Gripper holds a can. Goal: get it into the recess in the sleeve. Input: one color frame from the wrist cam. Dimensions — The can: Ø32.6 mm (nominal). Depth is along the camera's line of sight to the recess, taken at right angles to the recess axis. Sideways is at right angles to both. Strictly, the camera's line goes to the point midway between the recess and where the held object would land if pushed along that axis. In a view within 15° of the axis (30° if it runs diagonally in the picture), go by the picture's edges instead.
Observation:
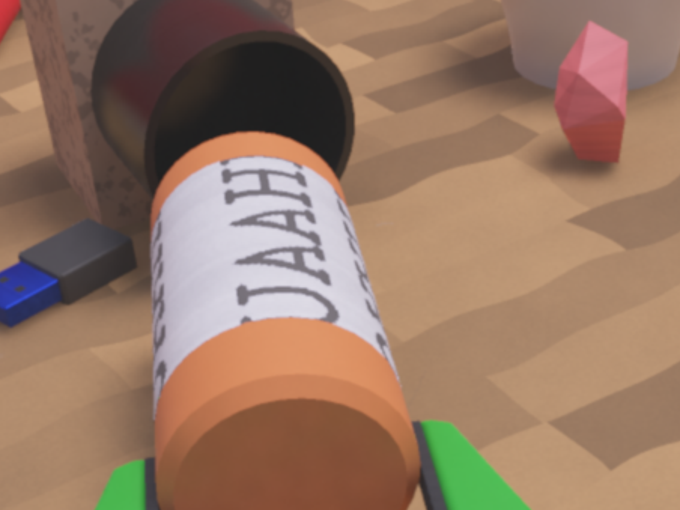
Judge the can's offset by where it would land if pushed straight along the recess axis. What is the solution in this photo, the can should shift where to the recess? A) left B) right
B

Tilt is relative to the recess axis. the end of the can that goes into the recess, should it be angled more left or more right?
left

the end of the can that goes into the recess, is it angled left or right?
right

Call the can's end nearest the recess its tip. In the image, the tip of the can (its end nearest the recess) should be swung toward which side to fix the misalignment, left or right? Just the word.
left
